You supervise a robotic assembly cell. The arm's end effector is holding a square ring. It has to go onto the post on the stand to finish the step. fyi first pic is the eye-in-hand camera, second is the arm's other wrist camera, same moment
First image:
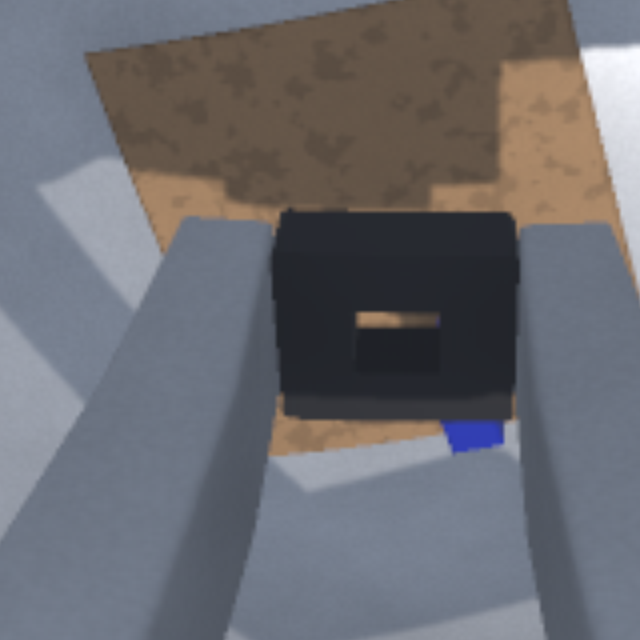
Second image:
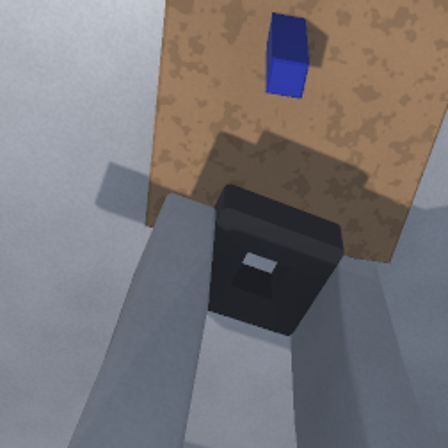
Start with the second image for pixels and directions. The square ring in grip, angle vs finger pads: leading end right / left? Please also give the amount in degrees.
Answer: 0°

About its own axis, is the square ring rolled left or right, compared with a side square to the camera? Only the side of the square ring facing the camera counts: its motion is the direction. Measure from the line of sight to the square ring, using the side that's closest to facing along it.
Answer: right

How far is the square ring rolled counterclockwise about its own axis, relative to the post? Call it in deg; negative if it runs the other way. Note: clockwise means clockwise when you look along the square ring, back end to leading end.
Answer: -14

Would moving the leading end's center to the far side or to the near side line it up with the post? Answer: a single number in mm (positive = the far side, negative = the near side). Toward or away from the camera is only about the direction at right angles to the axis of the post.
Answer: -29.6
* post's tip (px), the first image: x=472, y=435
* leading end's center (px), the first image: x=398, y=297
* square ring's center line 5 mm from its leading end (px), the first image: x=396, y=327
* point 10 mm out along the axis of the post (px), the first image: x=476, y=493
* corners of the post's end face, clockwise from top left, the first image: x=444, y=424, x=490, y=416, x=500, y=445, x=455, y=453
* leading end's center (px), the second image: x=260, y=250
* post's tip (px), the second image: x=287, y=79
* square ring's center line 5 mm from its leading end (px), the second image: x=260, y=267
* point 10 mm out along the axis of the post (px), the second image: x=287, y=107
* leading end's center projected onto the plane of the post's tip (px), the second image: x=260, y=225
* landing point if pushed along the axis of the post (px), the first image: x=399, y=253

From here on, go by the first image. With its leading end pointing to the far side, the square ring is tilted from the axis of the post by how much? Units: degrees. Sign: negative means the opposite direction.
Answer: 0
